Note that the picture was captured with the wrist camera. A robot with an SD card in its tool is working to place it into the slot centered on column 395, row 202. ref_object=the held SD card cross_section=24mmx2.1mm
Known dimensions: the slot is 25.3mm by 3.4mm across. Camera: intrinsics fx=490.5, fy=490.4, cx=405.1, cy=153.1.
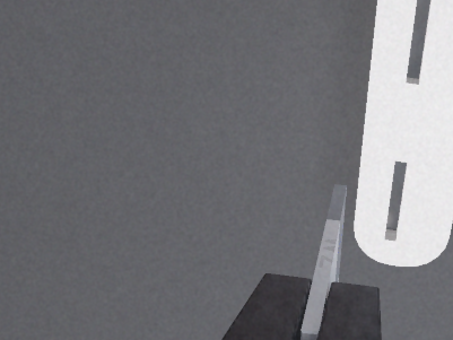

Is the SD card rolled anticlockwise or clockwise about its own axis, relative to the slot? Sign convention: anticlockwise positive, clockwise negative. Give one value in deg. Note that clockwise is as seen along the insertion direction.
0
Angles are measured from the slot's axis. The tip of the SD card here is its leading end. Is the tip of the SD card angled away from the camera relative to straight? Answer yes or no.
no
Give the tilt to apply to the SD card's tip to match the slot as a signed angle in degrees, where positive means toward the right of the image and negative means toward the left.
+3°
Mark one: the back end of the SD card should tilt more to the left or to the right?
left
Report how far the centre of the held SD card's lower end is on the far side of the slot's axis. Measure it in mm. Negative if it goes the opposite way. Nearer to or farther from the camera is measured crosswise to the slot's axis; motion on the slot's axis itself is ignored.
-15
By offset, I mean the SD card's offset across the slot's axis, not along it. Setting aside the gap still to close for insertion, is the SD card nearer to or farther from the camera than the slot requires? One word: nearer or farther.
nearer
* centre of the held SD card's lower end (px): (336, 238)
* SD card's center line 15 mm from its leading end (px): (325, 299)
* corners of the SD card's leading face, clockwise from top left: (334, 183), (347, 184), (338, 287), (327, 286)
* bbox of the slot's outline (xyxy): [384, 161, 407, 241]
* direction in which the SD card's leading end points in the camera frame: [0.00, -0.48, 0.88]
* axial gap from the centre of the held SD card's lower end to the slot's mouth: 44 mm
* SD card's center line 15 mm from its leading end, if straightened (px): (321, 292)
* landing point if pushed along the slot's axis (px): (363, 147)
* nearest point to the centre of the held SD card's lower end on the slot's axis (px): (384, 311)
